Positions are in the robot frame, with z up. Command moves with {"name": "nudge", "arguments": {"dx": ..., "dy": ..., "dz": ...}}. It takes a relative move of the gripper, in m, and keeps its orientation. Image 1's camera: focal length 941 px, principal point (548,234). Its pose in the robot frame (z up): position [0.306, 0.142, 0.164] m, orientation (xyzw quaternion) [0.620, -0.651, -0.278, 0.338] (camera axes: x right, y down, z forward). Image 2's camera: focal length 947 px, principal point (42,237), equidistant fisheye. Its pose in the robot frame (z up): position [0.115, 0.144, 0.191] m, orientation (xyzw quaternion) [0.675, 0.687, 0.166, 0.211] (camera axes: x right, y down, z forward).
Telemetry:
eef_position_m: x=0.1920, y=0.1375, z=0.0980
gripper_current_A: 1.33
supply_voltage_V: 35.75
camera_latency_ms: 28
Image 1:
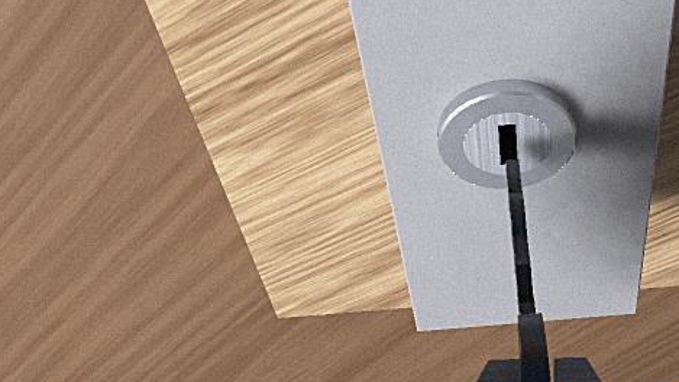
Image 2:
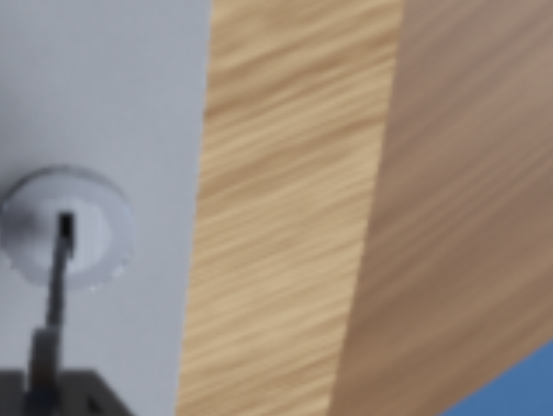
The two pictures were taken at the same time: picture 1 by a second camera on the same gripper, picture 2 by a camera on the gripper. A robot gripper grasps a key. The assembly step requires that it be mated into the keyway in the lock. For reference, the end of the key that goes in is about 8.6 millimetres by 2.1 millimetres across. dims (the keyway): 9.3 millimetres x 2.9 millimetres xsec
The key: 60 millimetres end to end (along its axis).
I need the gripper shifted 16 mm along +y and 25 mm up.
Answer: {"name": "nudge", "arguments": {"dx": 0.0000, "dy": 0.0160, "dz": 0.0250}}
